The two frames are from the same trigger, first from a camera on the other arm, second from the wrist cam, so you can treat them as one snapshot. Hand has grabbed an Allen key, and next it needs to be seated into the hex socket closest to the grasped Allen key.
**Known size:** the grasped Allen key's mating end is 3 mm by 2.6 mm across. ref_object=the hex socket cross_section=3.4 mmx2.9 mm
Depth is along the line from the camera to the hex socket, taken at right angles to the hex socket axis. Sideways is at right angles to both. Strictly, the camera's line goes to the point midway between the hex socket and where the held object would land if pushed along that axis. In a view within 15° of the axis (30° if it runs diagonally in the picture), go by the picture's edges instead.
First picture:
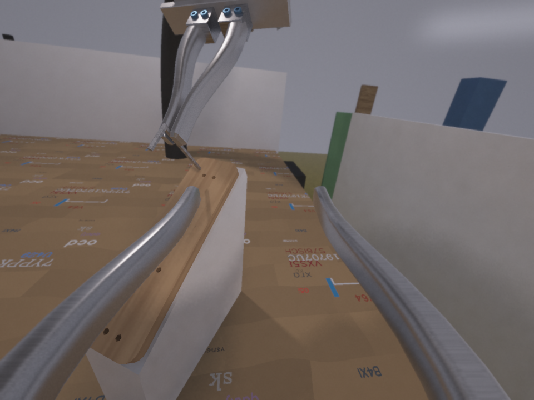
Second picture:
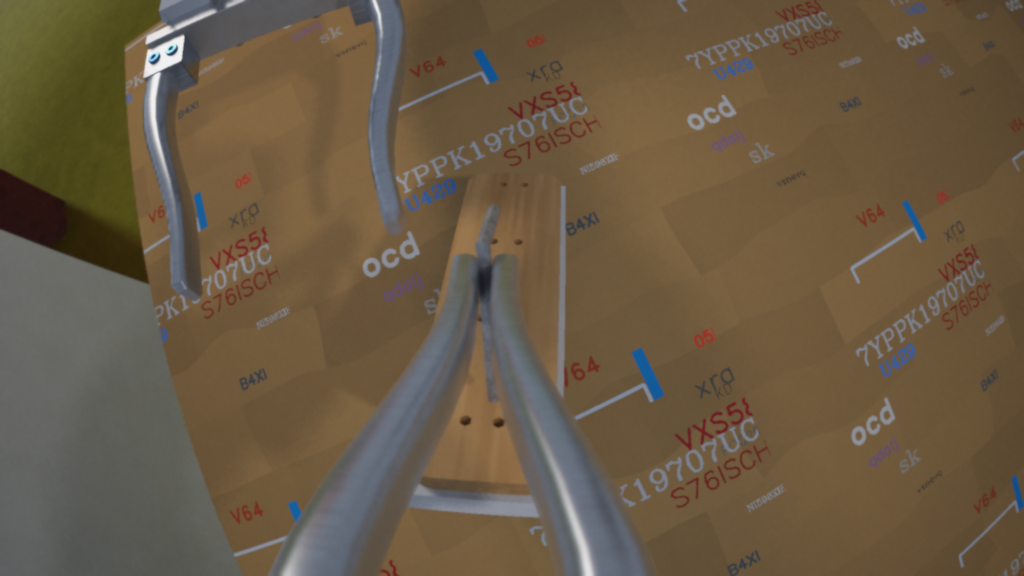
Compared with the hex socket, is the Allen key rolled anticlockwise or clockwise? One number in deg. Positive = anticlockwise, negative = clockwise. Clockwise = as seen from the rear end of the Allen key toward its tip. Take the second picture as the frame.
-2
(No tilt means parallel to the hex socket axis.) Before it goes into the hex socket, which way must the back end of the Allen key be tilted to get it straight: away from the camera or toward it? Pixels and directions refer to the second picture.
The back end must be tilted 10° toward the camera.
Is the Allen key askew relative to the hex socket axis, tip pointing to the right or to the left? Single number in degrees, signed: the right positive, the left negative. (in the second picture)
-1
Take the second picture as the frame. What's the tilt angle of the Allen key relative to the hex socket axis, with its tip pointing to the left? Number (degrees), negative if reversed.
1
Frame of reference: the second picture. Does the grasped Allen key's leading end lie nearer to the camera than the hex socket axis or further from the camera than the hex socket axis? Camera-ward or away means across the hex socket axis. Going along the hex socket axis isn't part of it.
Further
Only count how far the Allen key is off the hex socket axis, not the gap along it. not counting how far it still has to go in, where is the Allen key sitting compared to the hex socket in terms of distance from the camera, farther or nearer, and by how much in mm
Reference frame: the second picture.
farther, 1 mm
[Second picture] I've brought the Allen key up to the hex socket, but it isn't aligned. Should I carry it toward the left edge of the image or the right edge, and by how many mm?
The right edge, 1 mm
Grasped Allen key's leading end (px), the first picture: (199, 168)
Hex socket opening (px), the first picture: (203, 175)
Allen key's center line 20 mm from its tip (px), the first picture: (185, 152)
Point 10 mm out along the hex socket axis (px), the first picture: (199, 166)
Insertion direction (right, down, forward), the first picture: [0.12, 0.54, 0.83]
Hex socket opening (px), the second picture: (498, 422)
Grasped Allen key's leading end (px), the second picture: (493, 399)
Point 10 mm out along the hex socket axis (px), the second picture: (496, 401)
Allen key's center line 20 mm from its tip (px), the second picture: (489, 337)
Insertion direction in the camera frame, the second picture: [0.03, 0.71, 0.70]
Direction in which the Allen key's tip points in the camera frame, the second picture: [0.03, 0.82, 0.57]
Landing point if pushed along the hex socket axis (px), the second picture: (495, 418)
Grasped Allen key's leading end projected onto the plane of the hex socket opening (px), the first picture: (204, 176)
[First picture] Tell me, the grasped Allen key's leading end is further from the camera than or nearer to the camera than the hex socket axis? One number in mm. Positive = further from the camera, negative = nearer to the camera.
-1
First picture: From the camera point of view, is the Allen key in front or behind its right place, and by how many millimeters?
In front, 1 mm
